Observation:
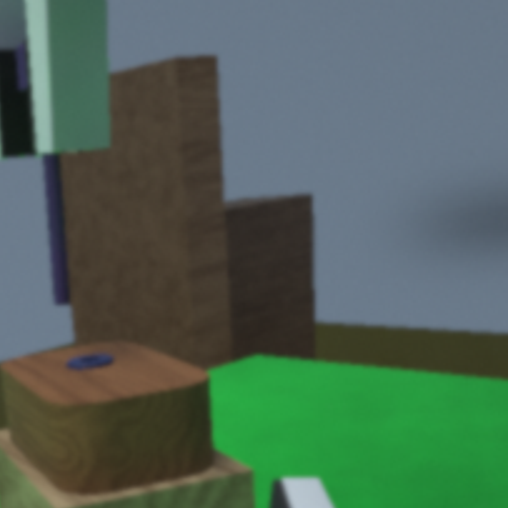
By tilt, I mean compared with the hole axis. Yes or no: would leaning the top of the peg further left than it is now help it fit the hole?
yes

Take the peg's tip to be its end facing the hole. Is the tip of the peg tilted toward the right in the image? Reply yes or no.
no

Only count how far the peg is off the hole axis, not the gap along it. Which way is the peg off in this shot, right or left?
It's off to the left.
